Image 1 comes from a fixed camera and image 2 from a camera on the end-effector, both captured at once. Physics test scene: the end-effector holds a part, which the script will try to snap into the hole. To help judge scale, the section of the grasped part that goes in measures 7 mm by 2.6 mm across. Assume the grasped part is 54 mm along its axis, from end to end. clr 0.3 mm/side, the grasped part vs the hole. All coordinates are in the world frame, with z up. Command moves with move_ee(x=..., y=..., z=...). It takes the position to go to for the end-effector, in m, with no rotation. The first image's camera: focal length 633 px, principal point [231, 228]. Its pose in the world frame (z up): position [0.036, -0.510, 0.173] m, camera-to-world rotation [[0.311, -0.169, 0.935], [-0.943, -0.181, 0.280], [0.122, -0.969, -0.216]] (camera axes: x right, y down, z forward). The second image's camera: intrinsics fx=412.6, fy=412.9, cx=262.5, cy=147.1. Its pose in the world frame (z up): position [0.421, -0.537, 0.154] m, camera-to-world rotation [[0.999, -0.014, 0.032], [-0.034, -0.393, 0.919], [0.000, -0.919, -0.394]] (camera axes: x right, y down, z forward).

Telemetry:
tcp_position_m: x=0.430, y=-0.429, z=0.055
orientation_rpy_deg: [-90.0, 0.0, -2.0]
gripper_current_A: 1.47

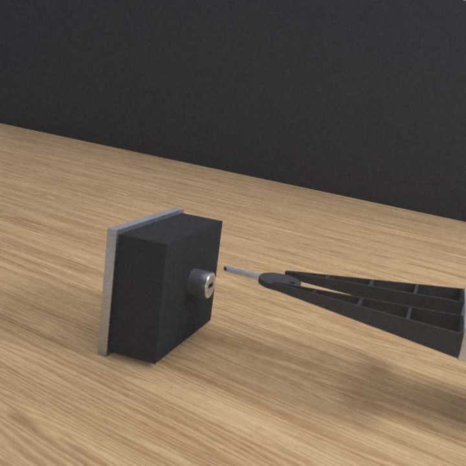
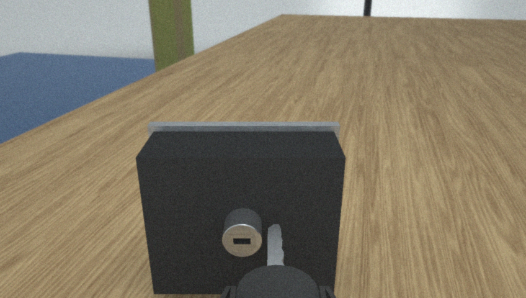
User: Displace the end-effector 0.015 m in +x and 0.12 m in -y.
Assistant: move_ee(x=0.445, y=-0.549, z=0.055)
